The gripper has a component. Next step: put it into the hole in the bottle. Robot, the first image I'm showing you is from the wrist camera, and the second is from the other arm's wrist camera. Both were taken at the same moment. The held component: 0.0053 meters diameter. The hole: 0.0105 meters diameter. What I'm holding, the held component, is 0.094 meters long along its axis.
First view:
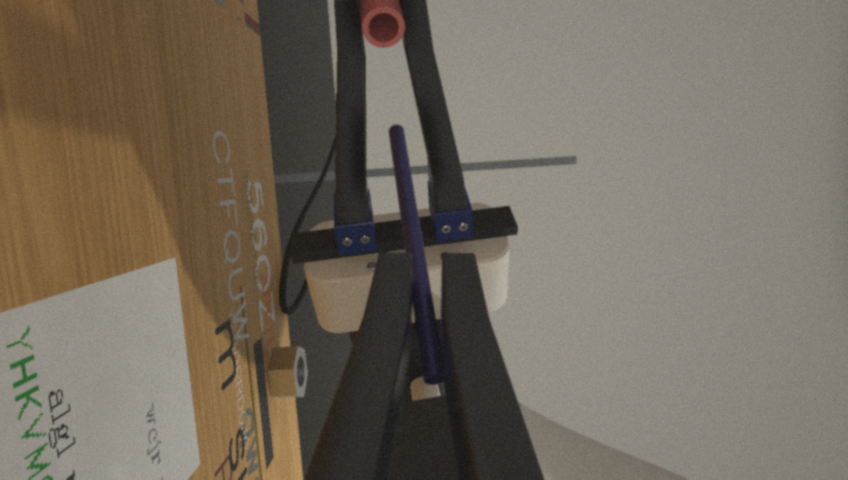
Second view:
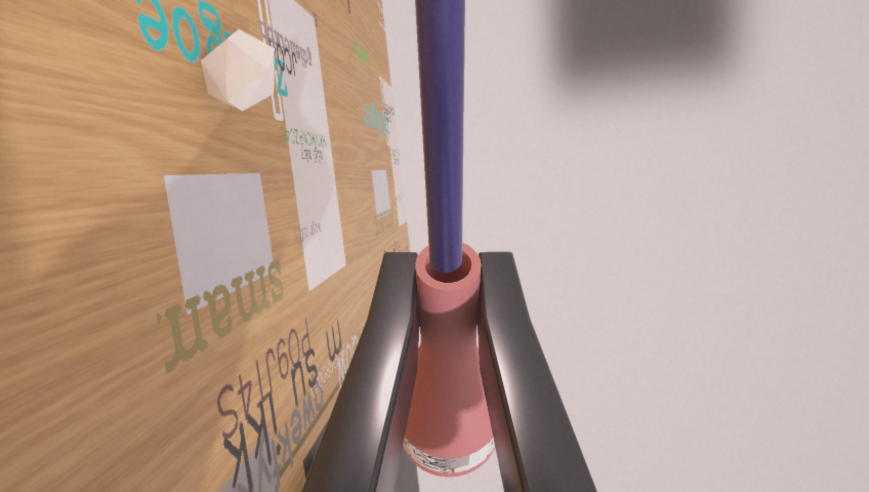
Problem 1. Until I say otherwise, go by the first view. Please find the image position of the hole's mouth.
(383, 27)

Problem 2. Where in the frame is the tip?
(396, 130)

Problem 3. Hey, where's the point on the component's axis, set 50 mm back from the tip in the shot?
(413, 239)

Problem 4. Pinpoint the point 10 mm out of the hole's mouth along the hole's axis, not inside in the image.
(386, 42)

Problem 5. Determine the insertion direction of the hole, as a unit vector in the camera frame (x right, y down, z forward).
[-0.14, -0.73, 0.67]

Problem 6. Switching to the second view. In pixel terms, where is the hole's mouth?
(448, 264)

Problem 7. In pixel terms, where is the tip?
(445, 259)

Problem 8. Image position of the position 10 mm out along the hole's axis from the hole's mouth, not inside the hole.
(448, 233)

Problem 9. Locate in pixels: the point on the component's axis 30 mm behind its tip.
(442, 100)

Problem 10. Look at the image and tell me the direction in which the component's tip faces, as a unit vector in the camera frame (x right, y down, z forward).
[0.02, 0.65, 0.76]

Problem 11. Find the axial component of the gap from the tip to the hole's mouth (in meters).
0.028 m

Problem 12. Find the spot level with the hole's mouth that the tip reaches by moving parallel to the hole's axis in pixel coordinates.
(446, 351)

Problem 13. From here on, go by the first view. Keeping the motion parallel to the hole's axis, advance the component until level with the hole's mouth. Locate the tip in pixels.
(388, 85)

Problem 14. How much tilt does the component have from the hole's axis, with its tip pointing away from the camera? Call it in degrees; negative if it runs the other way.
0

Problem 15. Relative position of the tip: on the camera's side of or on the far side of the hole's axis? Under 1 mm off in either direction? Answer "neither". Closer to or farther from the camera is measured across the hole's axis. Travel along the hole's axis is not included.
Far side

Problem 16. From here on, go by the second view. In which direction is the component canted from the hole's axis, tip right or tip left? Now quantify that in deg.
Right, 1°
